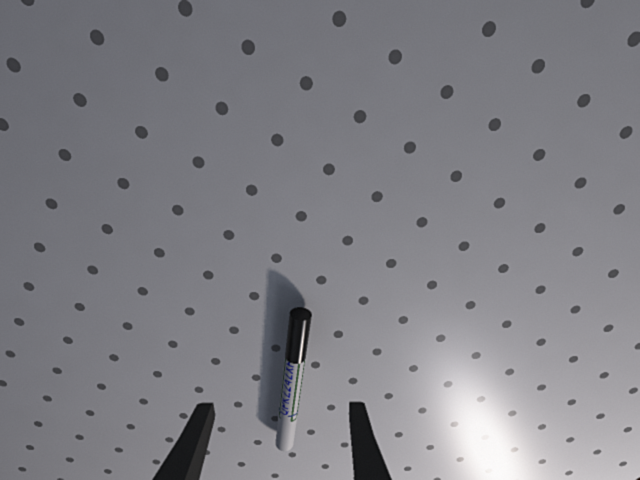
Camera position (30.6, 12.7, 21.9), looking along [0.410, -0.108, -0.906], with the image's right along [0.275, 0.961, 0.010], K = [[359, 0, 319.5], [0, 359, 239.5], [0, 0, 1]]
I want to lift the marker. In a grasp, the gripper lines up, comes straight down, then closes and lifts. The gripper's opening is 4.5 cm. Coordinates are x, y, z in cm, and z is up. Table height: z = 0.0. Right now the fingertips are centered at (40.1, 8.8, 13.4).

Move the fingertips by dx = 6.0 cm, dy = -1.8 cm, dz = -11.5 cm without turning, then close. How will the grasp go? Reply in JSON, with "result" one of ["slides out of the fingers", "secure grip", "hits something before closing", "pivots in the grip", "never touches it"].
{"result": "never touches it"}

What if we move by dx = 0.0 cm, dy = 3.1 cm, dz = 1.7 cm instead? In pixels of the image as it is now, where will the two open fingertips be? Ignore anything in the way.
(301, 438) and (461, 436)

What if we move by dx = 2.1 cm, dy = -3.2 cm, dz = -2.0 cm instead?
(175, 416) and (283, 415)

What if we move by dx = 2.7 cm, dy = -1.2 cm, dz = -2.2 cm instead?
(225, 412) and (331, 411)

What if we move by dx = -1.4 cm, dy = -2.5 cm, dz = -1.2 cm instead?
(142, 366) and (268, 366)
